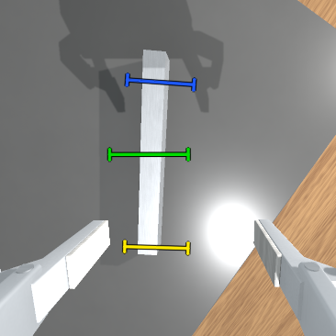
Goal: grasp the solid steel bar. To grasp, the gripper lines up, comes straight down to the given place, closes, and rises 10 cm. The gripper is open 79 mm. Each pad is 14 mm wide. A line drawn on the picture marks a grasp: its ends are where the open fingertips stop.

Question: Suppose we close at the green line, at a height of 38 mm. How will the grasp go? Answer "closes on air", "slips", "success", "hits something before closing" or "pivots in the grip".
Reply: closes on air
